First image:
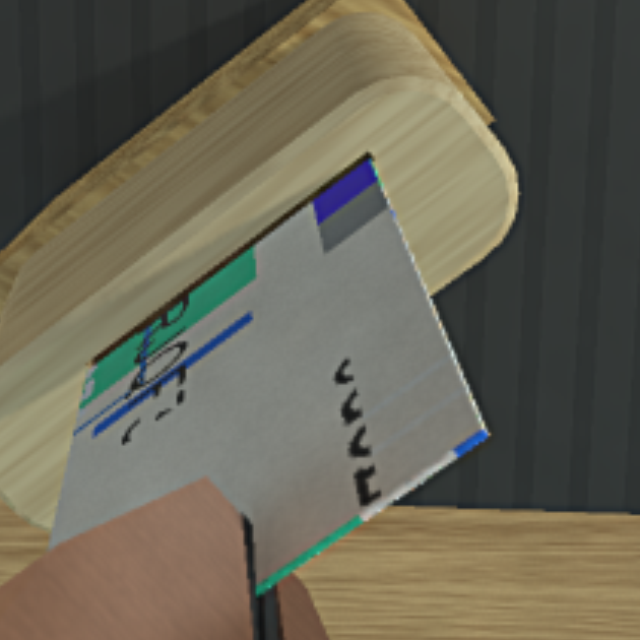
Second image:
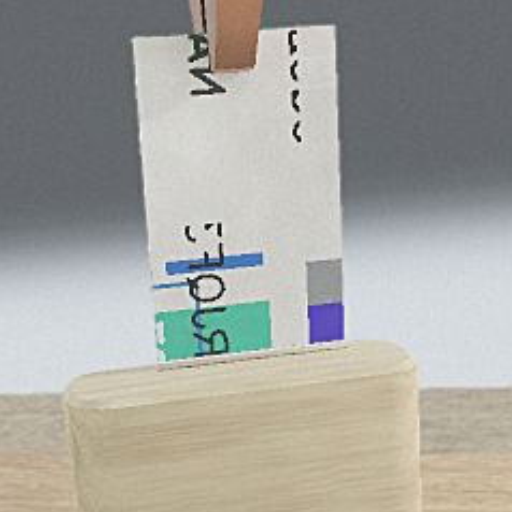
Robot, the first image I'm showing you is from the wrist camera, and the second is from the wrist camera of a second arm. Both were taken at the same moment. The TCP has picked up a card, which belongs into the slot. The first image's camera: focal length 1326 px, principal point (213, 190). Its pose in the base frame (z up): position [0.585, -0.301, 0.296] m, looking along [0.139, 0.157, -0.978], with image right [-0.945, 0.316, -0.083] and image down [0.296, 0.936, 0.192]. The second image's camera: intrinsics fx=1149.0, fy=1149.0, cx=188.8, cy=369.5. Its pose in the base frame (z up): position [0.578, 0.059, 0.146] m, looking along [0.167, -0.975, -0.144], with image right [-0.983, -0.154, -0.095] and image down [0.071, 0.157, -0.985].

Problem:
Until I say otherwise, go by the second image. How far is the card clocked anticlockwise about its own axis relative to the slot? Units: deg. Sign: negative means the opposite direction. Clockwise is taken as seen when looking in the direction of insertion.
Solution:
0
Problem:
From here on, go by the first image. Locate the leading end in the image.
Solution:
(226, 269)
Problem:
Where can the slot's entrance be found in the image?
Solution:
(226, 264)
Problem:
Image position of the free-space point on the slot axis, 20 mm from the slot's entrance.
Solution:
(227, 314)
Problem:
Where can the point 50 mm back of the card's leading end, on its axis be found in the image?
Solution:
(230, 420)
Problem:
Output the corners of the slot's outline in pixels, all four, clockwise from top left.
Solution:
(88, 361), (364, 153), (371, 161), (95, 369)
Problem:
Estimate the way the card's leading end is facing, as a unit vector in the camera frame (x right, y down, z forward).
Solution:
[0.00, -0.29, 0.96]
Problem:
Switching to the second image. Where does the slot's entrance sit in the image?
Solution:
(252, 358)
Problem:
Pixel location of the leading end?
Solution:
(252, 350)
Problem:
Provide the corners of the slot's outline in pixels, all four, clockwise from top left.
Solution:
(158, 369), (342, 347), (344, 348), (159, 371)
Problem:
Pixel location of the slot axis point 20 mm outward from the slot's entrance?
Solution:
(248, 289)
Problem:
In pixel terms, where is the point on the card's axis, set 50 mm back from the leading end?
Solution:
(242, 170)
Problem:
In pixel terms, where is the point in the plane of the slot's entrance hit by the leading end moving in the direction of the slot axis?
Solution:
(252, 358)
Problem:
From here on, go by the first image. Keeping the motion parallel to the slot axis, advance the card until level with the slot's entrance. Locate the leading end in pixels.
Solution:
(226, 263)
